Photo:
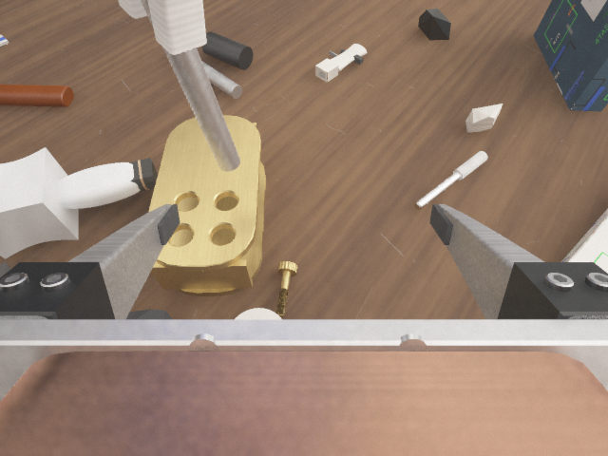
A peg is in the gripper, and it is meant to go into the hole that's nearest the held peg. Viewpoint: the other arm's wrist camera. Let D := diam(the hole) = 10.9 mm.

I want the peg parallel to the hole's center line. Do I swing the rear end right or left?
Right
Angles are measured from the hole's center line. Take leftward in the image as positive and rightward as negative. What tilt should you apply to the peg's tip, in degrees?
7°
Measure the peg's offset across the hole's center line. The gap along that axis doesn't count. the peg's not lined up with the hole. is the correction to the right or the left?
to the left
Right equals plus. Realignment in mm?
-5.6 mm
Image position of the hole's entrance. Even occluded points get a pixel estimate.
(226, 200)
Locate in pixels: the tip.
(229, 162)
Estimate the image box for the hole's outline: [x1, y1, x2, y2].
[214, 191, 237, 209]
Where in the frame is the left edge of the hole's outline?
(214, 203)
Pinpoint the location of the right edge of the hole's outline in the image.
(237, 197)
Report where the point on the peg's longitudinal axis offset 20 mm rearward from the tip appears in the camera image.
(213, 126)
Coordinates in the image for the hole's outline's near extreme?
(228, 209)
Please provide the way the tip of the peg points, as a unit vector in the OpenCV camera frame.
[0.13, 0.54, 0.83]
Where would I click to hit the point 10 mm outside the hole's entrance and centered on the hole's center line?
(222, 186)
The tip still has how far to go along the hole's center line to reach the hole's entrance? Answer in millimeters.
22.4 mm
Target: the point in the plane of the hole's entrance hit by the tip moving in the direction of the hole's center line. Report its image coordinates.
(237, 196)
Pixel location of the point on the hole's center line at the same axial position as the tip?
(216, 167)
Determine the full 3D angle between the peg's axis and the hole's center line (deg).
7
